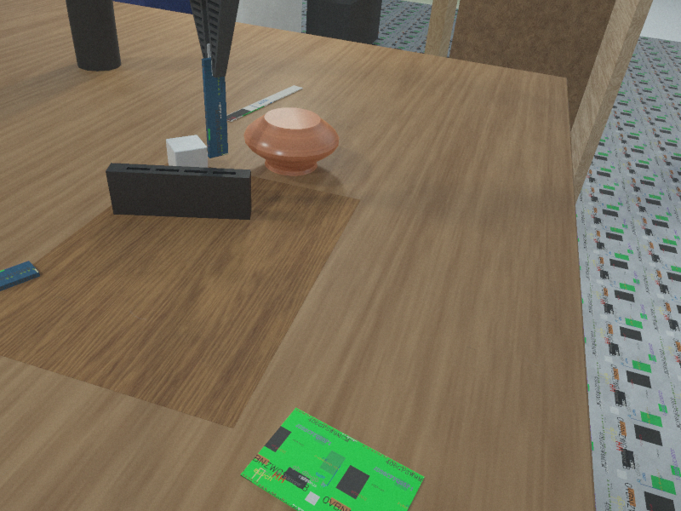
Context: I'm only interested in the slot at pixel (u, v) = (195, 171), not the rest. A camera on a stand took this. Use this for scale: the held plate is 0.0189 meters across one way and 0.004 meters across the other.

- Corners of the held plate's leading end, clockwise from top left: (207, 156), (226, 152), (228, 154), (209, 158)
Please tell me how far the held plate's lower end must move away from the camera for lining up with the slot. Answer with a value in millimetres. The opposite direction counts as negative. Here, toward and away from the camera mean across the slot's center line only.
-28.3
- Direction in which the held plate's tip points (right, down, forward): [-0.08, 0.80, 0.59]
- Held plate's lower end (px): (218, 155)
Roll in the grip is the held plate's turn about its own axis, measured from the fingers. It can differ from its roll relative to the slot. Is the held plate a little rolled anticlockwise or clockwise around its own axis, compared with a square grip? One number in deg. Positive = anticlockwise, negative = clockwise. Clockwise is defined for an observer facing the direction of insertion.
0
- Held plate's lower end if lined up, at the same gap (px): (195, 170)
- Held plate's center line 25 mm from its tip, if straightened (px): (216, 130)
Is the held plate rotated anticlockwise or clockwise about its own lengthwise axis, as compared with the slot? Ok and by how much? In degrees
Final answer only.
35 degrees anticlockwise
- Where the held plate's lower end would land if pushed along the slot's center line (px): (218, 156)
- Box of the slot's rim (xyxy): [184, 169, 207, 173]
